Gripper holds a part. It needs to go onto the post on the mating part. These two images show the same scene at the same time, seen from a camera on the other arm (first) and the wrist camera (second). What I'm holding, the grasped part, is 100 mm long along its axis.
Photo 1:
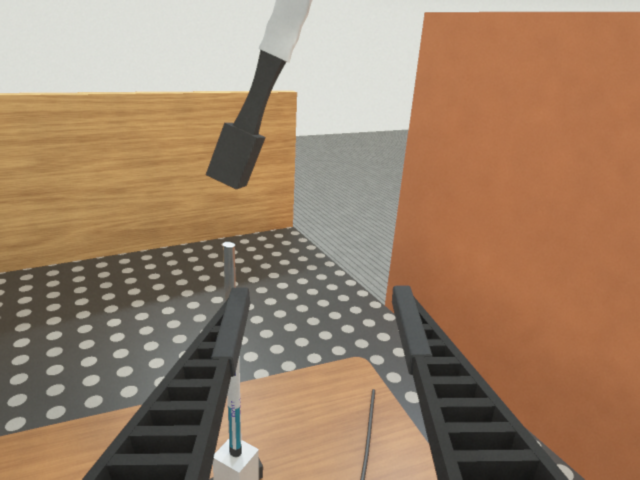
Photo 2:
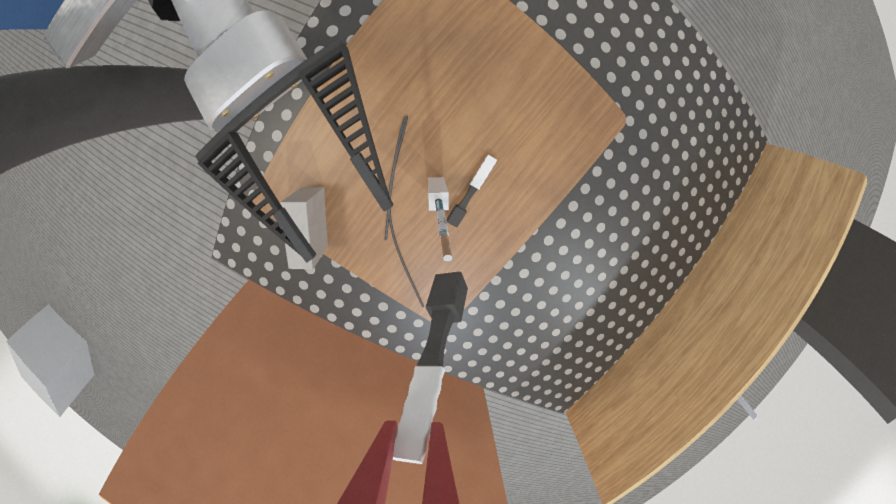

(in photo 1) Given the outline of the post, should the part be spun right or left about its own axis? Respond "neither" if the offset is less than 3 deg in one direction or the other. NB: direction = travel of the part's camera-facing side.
left
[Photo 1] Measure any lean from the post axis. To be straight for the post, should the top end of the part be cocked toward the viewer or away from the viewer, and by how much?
Toward the viewer, 3°
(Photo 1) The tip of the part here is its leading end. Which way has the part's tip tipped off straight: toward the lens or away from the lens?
Toward the lens, by 3°.
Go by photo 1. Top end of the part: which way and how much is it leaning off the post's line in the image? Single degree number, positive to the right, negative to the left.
21°
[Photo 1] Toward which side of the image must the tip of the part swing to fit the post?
Right
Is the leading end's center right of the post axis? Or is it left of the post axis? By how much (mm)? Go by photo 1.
left, 0.1 mm
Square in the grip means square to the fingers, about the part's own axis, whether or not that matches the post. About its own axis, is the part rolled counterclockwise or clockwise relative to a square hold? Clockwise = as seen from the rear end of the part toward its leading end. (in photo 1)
counterclockwise
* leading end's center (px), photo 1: (226, 180)
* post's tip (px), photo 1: (228, 244)
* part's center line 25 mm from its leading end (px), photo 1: (246, 128)
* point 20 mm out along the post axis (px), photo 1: (227, 205)
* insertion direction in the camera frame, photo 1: [-0.05, 0.91, 0.42]
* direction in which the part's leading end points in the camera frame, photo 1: [-0.40, 0.87, 0.28]
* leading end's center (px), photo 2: (451, 281)
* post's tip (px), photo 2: (447, 258)
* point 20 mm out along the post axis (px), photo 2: (450, 272)
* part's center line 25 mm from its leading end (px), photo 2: (443, 315)
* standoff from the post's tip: 31.7 mm
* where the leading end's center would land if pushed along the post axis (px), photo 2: (447, 257)
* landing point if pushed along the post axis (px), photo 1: (228, 244)
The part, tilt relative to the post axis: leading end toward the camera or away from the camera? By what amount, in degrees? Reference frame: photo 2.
toward, 14 deg
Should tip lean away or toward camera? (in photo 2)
away
